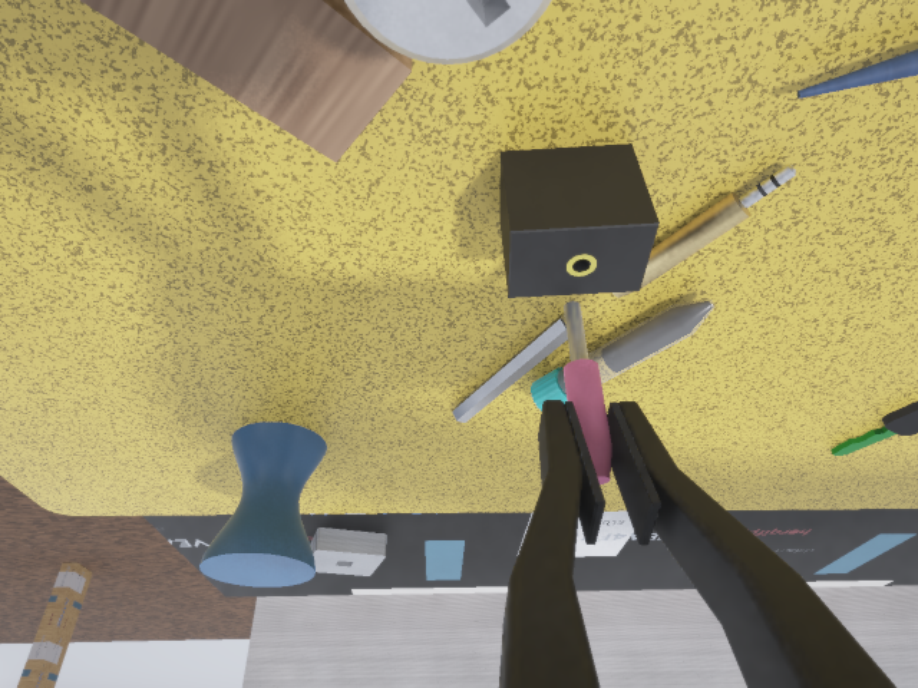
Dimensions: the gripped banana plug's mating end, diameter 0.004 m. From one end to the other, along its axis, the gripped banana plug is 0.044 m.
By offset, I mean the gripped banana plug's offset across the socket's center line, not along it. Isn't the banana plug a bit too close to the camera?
No
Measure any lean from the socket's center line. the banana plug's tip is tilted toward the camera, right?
yes
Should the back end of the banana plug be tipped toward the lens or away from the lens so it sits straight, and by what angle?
Toward the lens, 4°
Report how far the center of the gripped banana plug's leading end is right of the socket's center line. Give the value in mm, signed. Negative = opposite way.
-4.0
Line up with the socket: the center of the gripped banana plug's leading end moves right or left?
Right
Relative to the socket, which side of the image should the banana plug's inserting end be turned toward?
Left
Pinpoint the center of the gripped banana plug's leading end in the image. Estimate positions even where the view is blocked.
(571, 304)
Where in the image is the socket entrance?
(581, 265)
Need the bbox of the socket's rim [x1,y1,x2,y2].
[572, 258, 590, 272]
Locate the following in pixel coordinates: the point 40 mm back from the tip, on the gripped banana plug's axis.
(594, 460)
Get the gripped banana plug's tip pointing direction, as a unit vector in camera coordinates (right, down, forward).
[-0.01, -0.84, 0.55]
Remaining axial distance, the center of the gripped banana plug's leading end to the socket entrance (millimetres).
2.0 mm
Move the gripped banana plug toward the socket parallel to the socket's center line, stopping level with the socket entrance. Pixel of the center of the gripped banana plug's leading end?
(570, 298)
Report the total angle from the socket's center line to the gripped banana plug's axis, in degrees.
4°
